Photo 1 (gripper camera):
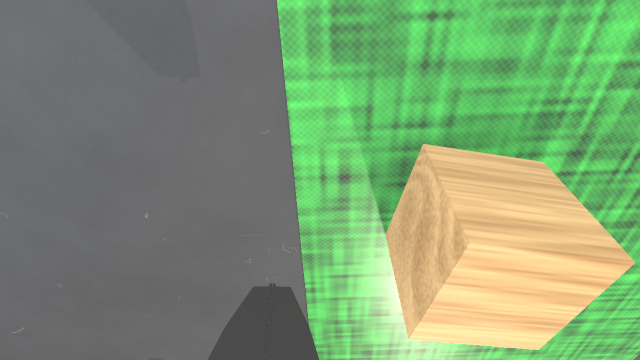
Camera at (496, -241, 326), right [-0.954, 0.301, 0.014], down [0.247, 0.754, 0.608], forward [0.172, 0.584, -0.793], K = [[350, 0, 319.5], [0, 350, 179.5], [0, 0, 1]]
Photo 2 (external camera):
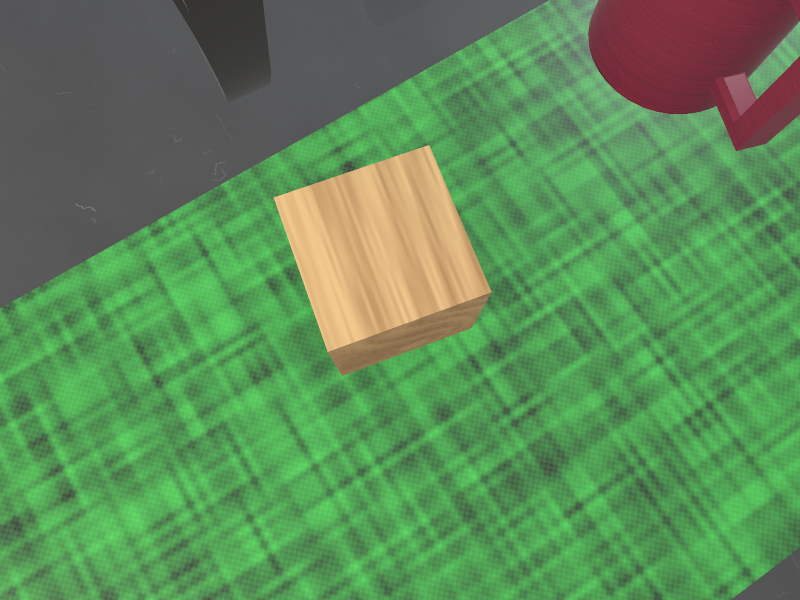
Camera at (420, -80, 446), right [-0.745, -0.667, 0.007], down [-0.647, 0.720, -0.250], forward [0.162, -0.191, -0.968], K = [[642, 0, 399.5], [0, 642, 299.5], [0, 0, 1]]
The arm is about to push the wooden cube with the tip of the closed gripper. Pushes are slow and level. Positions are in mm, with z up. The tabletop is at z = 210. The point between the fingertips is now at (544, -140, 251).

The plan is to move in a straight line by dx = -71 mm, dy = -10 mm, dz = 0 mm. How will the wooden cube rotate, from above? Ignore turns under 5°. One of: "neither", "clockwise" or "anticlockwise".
clockwise

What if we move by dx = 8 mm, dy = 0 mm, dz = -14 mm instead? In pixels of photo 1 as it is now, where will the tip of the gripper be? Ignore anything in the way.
(258, 269)

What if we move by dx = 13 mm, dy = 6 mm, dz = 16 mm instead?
(241, 354)
